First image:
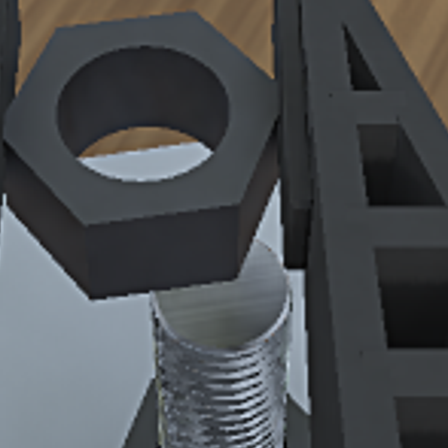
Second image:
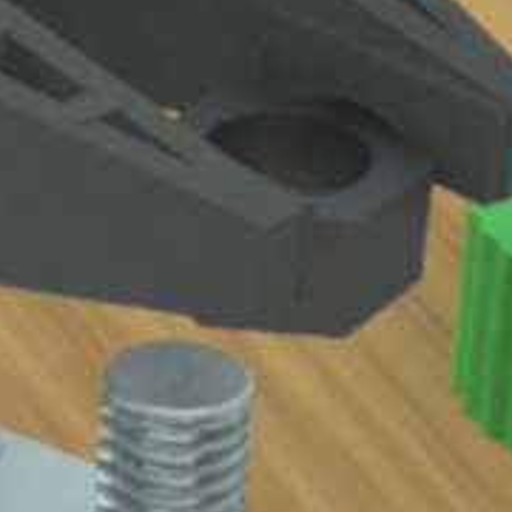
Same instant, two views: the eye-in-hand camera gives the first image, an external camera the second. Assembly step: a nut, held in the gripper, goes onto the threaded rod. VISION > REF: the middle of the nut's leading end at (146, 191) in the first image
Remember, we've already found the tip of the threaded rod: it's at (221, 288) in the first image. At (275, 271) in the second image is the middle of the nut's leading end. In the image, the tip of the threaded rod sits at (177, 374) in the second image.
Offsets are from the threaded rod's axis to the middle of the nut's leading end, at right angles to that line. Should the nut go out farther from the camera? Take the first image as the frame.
No
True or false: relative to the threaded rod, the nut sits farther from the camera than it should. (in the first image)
True
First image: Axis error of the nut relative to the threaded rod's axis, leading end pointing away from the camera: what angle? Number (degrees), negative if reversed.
-2
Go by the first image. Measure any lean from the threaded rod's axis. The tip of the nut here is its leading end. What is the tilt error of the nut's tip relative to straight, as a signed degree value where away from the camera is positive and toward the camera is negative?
-2°
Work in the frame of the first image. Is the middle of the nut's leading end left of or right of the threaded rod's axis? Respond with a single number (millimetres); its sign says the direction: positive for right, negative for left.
-4.8
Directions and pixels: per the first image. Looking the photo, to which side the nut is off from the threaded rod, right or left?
Left
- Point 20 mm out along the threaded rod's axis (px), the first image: (221, 110)
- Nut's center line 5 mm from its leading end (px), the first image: (144, 145)
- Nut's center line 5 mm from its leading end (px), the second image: (281, 202)
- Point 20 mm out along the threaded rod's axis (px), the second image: (197, 92)
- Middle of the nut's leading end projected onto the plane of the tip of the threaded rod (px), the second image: (267, 367)
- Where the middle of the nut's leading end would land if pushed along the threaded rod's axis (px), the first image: (150, 247)
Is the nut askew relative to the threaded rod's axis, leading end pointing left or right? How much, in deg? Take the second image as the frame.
Left, 1°
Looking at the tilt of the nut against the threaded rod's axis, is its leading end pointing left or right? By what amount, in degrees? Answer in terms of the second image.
Left, 1°
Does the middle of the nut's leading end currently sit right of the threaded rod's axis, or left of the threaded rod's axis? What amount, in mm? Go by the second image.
Right, 5.7 mm
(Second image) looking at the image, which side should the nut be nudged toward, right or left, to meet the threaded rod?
left
